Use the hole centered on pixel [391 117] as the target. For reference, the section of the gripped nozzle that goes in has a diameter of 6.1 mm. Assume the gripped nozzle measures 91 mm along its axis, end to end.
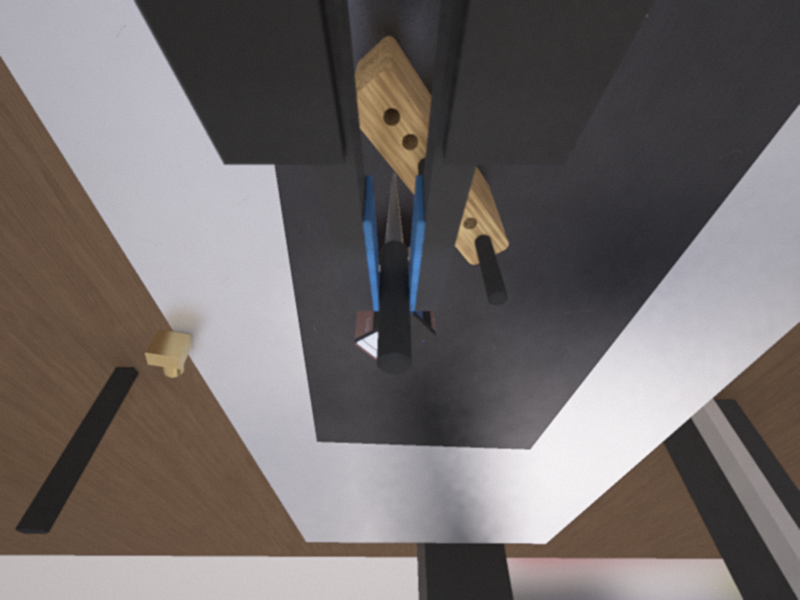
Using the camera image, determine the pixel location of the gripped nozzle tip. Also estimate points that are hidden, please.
(394, 173)
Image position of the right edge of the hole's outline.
(400, 117)
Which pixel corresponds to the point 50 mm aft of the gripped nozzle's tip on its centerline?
(394, 254)
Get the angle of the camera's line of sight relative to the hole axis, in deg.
19°
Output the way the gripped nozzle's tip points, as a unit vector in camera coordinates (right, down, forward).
[0.00, -0.73, 0.69]
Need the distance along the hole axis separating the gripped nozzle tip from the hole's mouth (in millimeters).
16.2 mm
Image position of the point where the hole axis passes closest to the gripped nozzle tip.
(391, 133)
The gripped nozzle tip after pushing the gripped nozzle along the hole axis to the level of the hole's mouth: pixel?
(394, 155)
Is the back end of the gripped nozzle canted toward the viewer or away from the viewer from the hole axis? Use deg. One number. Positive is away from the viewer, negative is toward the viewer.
1
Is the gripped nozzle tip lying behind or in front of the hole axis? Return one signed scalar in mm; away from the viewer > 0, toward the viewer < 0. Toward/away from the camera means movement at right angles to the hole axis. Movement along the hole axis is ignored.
15.7
